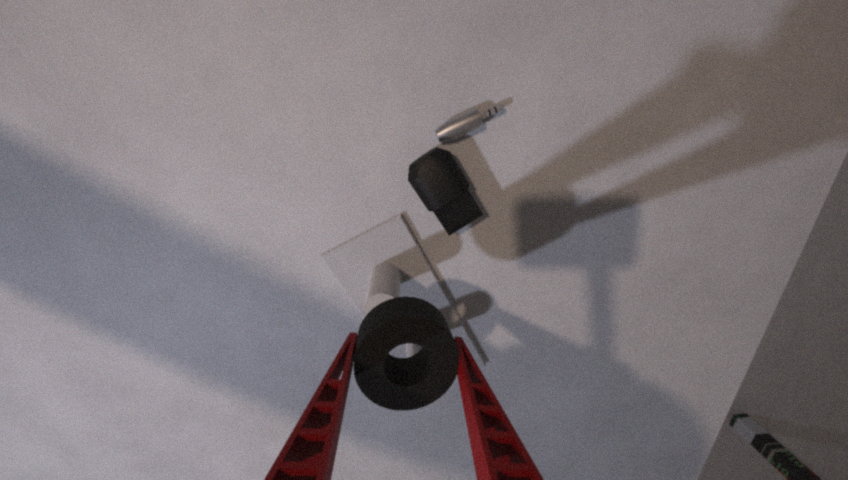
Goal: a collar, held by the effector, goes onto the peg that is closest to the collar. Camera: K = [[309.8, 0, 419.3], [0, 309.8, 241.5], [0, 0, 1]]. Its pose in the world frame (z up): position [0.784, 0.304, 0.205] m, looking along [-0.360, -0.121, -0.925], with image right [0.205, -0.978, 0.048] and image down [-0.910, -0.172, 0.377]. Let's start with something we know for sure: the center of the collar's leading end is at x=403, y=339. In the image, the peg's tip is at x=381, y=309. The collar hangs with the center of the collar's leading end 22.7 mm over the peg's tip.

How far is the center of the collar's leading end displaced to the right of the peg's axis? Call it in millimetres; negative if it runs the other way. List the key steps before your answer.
Leading end at x=403, y=339, peg at x=381, y=309
Gap along the axis ≈ 22.7 mm
Pushed straight on, it lands at x=403, y=311
Its miss has a component of 22.1 px to the right
Scale that way ≈ 1.83 px/mm
Offset = 22.1 / 1.83 = 12.1 mm
Answer: 12.1

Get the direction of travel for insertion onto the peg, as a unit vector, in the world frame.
[0.00, 0.00, -1.00]

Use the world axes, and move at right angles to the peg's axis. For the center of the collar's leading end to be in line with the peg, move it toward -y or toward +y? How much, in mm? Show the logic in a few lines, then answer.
Move to the right ≈ -12.1 mm, along [0.13, -0.99, 0.00]
Move further from the camera ≈ -1.2 mm, along [-0.99, -0.13, 0.00]
y: -12.1 × -0.99 + -1.2 × -0.13 = 12.1 mm
Answer: 12.1 mm +y

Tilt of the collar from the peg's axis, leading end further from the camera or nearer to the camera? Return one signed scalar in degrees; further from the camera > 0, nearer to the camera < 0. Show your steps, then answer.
If it were straight, the collar would be seen about 40° from end-on
It's seen about 31° from end-on
Its back end leans 40 - 31 = 9° nearer to the camera, so its leading end points further from the camera
Answer: 9

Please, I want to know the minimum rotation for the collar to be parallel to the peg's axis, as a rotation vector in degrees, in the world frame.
[-3, -10, 0]

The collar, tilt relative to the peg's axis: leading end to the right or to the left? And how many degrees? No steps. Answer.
4° left

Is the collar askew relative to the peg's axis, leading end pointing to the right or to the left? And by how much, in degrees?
4° left

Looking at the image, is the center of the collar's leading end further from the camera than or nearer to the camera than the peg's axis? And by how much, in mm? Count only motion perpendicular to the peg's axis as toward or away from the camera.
1.2 mm further

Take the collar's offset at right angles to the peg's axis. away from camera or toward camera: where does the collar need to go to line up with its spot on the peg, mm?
toward camera, 1.2 mm

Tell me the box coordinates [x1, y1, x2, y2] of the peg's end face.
[363, 293, 399, 323]

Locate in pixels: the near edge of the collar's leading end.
x=406, y=296

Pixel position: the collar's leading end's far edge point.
x=401, y=379

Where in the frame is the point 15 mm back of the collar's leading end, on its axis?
x=406, y=357

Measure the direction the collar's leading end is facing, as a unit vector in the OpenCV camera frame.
[-0.13, -0.23, 0.97]

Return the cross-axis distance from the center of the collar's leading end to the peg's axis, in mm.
12.2
